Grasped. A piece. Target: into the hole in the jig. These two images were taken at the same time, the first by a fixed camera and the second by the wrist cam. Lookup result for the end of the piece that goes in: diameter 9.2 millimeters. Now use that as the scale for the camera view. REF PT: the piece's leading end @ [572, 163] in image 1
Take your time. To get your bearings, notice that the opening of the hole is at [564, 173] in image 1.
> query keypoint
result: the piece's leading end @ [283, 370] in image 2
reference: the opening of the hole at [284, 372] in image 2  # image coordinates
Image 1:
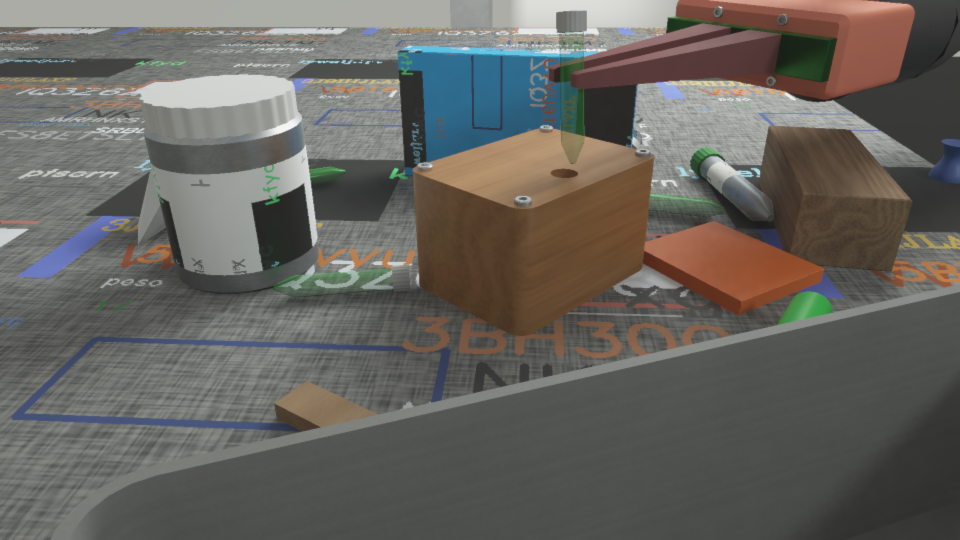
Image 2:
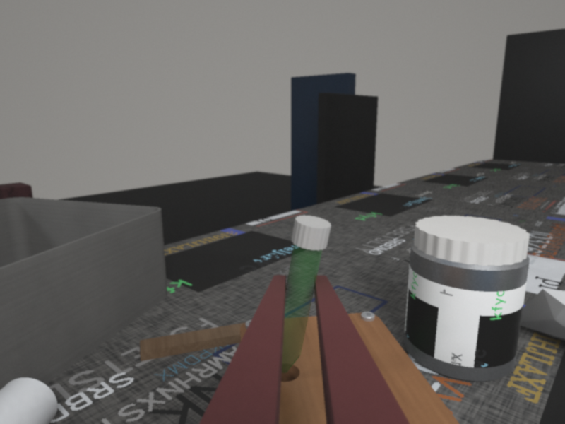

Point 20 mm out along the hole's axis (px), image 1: [566, 124]
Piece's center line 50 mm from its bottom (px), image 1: [571, 31]
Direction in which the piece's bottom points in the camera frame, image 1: [0.05, 0.95, 0.29]
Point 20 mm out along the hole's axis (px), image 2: [284, 322]
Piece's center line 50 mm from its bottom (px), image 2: [309, 242]
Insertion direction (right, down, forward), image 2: [0.00, 0.97, 0.23]
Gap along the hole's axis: 3.4 mm
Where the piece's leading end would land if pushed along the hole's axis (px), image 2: [283, 379]
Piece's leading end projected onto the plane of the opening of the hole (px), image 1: [572, 171]
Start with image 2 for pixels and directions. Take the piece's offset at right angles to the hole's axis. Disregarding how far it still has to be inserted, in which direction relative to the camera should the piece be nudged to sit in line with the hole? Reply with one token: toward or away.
away
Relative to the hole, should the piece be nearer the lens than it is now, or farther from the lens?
Farther
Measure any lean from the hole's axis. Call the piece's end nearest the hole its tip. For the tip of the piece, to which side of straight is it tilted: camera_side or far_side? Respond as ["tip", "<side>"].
["tip", "far_side"]
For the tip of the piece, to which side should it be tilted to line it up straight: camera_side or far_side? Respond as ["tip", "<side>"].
["tip", "camera_side"]
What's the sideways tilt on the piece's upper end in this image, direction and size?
Right, 9.5°
